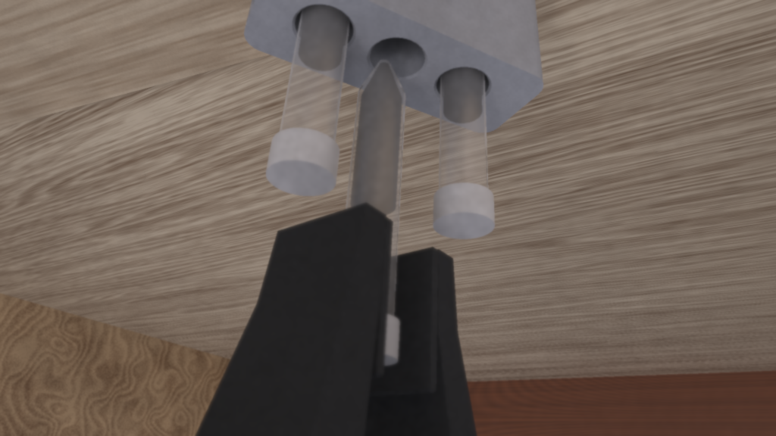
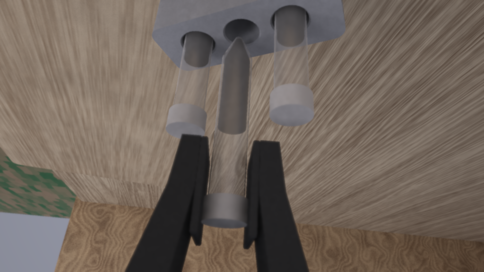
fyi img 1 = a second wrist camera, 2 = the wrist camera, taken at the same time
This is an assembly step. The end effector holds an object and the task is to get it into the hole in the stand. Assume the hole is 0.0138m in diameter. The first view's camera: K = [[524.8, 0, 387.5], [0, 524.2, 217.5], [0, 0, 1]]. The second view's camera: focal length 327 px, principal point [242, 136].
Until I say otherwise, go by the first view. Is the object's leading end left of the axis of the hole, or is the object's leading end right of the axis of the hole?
Left
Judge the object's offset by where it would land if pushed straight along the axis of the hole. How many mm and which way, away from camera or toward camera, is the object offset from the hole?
1.3 mm away from the camera.
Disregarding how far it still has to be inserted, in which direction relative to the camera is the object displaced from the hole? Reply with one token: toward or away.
away
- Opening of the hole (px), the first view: [397, 60]
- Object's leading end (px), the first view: [384, 63]
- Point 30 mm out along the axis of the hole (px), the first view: [390, 161]
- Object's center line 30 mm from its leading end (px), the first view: [376, 164]
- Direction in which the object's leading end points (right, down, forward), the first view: [0.06, -0.89, 0.45]
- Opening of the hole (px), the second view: [242, 33]
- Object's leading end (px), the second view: [239, 39]
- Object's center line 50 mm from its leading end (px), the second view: [229, 152]
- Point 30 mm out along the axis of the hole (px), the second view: [237, 97]
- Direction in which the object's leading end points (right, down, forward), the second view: [0.06, -0.89, 0.45]
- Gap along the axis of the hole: 0.2 mm
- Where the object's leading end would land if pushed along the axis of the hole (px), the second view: [239, 38]
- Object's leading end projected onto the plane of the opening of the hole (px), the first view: [384, 62]
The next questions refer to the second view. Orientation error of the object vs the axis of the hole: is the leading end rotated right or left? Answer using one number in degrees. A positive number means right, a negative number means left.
0
